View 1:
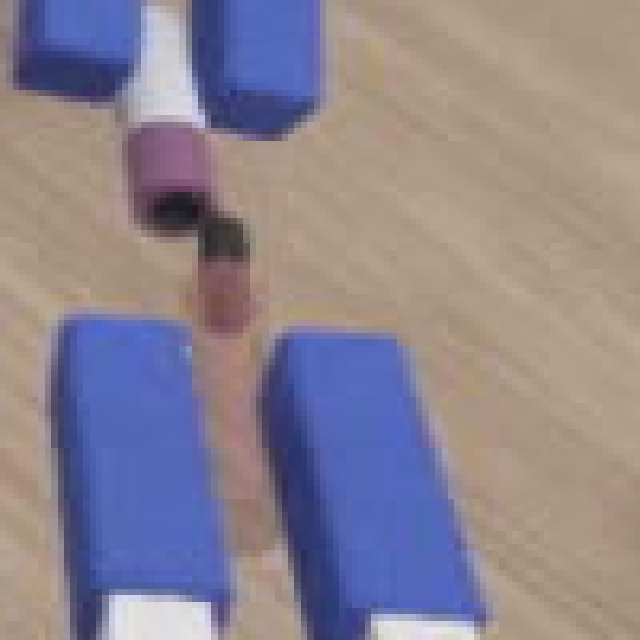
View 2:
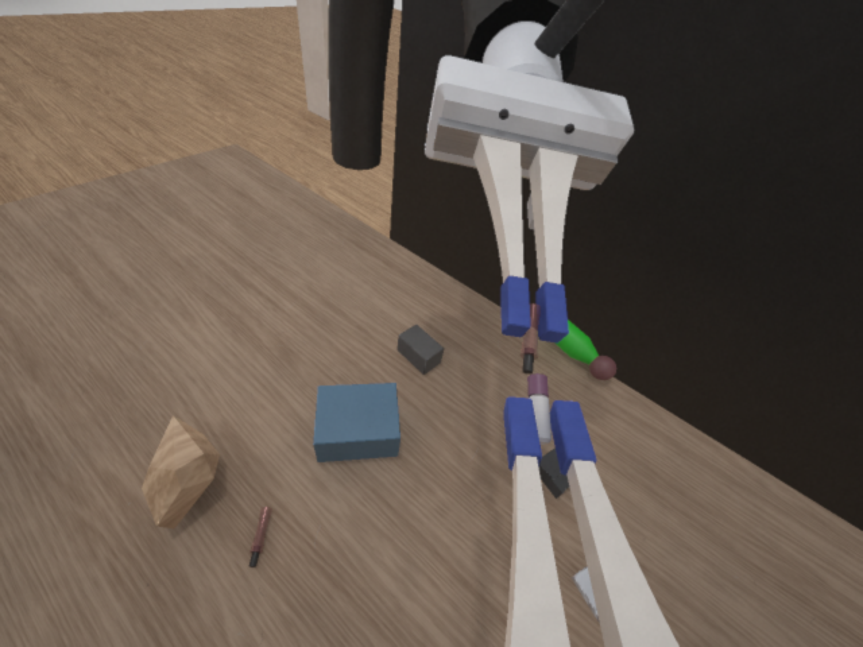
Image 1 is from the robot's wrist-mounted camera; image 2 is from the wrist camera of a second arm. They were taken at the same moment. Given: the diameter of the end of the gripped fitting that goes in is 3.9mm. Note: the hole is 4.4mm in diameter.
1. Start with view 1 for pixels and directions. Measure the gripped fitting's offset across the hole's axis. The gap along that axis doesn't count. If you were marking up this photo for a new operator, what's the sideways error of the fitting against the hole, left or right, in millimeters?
Right, 3.3 mm

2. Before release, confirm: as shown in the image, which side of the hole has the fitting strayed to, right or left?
Right

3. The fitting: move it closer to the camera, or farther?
Closer

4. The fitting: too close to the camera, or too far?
Too far

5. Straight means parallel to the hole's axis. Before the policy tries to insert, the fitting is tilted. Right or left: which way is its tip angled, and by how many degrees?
Right, 7.1 degrees
